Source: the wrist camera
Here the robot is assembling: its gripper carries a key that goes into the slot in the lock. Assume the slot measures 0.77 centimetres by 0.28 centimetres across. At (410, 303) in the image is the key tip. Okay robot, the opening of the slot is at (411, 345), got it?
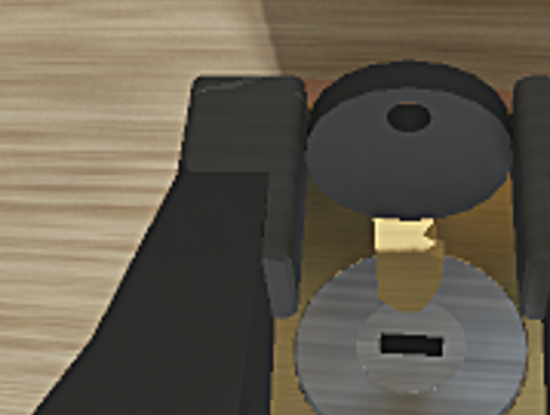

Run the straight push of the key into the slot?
Not yet. Twist the key 5° clockwise, as seen from its tail end. Then slide it straight in.

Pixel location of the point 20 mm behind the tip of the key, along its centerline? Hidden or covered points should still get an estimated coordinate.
(409, 196)

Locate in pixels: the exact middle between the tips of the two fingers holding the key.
(409, 109)

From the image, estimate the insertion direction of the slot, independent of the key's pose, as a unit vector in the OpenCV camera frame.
[0.00, 0.65, 0.76]

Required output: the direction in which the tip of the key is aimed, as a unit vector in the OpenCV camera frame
[0.00, 0.65, 0.76]

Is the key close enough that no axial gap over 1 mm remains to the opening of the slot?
no

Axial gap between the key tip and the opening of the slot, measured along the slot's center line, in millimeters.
9.5 mm

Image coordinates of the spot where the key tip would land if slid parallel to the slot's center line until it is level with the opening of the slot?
(411, 345)

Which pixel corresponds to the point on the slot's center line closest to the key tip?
(410, 302)

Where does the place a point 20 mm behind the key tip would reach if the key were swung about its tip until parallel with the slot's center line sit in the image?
(409, 196)

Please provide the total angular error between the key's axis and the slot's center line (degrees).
0
